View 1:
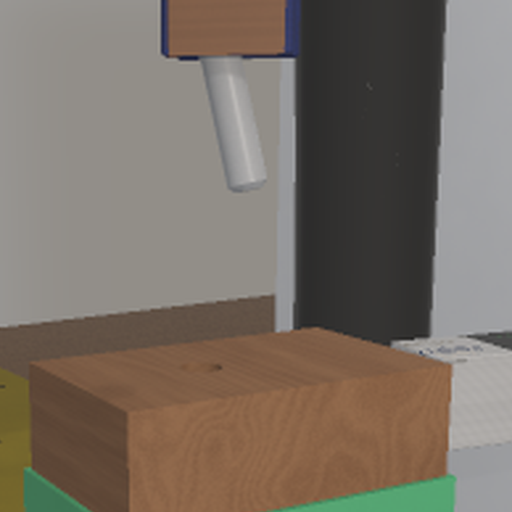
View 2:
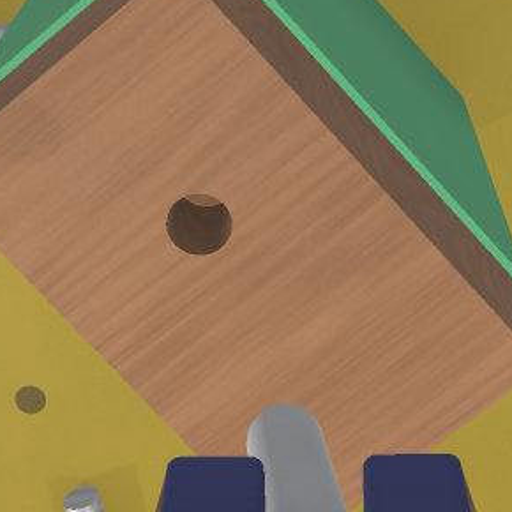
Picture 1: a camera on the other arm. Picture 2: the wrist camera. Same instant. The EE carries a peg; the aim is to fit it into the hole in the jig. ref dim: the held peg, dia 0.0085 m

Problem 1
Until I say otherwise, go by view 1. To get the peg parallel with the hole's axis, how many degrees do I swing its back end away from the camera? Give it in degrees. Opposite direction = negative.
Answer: -7.4
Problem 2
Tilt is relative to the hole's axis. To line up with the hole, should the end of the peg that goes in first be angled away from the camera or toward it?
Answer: away
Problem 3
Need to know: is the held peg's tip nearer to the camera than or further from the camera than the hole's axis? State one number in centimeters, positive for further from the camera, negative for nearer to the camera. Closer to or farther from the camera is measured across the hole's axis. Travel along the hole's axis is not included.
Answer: +1.0
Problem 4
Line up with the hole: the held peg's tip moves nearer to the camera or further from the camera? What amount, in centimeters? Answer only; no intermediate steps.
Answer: Nearer, 1.0 cm
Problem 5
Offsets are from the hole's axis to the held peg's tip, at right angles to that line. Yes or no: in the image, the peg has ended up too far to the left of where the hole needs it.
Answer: No
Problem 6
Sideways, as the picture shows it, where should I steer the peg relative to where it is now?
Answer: Further left
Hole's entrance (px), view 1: (200, 367)
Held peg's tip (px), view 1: (248, 190)
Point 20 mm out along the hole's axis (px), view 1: (201, 273)
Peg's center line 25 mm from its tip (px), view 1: (224, 73)
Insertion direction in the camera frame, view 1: [0.02, 0.98, 0.21]
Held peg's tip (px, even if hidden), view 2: (283, 438)
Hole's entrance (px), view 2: (199, 224)
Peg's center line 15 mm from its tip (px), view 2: (297, 494)
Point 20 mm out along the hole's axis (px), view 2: (188, 298)
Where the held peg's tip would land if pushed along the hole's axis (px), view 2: (284, 279)
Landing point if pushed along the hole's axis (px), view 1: (246, 356)
